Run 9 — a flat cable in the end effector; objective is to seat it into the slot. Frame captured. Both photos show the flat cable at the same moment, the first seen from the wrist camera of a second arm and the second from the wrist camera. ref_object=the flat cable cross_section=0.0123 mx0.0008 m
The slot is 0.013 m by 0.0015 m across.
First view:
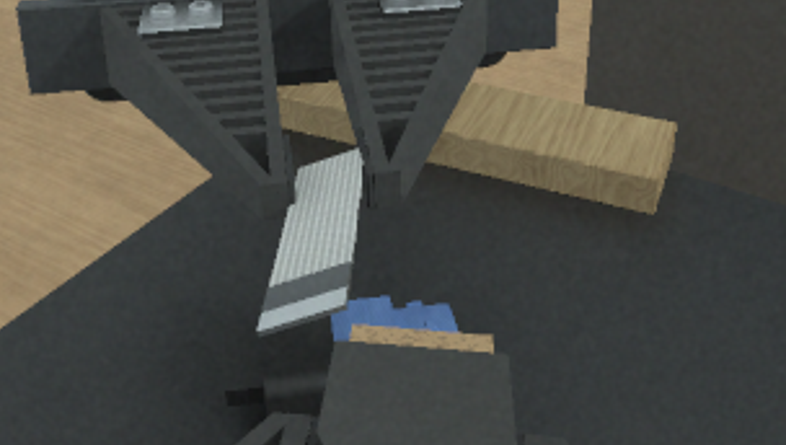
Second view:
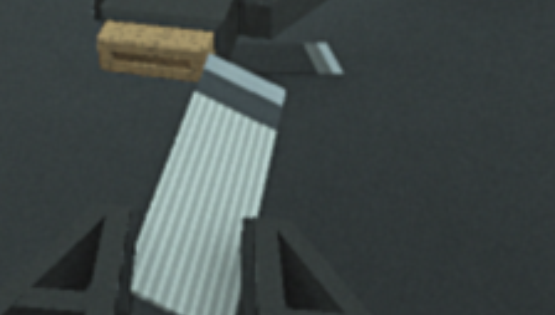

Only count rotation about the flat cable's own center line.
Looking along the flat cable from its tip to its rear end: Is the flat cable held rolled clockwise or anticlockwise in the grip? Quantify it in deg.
19° anticlockwise

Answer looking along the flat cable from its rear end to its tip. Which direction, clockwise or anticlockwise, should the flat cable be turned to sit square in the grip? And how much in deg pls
19° anticlockwise

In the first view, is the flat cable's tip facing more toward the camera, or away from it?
toward
